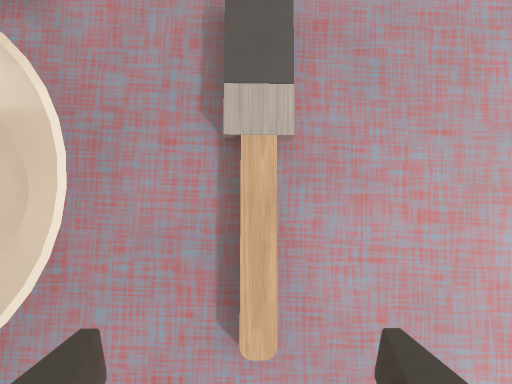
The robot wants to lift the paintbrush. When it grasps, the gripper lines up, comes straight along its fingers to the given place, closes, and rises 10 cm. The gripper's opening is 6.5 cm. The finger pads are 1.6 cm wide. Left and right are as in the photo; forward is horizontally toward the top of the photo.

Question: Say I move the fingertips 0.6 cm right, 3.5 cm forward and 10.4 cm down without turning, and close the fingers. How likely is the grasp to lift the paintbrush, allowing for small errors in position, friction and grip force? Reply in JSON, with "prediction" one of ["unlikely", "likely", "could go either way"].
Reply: {"prediction": "likely"}

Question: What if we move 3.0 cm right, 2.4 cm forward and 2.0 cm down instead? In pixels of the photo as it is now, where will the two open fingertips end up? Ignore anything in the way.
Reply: (233, 247) and (454, 248)

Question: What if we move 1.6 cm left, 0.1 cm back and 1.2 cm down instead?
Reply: (57, 342) and (304, 342)

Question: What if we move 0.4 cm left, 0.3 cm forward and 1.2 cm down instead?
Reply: (104, 326) and (349, 326)

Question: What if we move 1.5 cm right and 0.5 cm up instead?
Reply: (164, 358) and (451, 357)
